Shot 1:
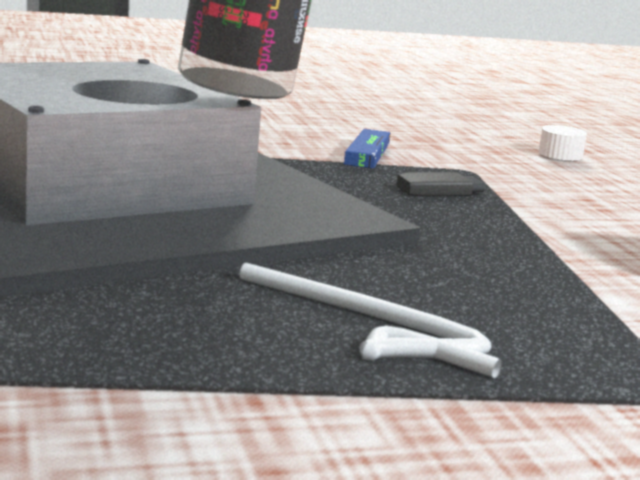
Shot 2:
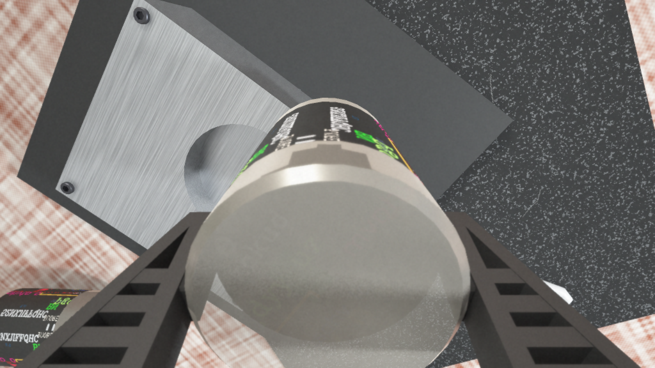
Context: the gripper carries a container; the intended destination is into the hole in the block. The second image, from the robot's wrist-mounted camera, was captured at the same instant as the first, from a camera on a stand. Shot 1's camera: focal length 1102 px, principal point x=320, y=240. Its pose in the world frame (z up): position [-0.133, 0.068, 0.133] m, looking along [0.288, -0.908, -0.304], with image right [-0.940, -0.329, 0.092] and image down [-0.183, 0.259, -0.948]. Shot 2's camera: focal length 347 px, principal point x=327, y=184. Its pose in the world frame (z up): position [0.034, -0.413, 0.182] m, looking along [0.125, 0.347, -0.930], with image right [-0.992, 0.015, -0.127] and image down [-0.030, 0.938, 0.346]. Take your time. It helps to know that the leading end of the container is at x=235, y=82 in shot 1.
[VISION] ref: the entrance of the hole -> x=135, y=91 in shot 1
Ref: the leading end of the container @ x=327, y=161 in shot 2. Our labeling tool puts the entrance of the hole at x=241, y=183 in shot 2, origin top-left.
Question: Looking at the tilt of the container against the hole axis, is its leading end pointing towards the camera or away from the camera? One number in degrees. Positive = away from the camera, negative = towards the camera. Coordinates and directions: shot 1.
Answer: 3.8
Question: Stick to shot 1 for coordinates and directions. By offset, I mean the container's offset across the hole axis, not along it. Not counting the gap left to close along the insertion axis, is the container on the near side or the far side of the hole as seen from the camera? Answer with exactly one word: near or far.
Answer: near
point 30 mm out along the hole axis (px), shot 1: x=138, y=22
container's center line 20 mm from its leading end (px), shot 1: x=243, y=37
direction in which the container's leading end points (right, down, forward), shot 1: [-0.21, 0.91, 0.35]
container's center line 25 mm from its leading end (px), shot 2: x=327, y=183
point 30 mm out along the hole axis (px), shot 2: x=212, y=211
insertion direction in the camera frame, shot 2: [0.13, -0.35, 0.93]
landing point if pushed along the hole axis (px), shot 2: x=329, y=156
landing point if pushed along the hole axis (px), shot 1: x=233, y=100
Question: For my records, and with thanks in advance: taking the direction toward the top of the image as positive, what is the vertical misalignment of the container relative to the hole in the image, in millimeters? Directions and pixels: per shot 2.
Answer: +14.4 mm
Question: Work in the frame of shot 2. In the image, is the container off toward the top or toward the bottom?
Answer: Top
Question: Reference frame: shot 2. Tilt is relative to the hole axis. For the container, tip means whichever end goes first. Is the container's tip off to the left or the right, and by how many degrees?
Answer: The left, 7.3°
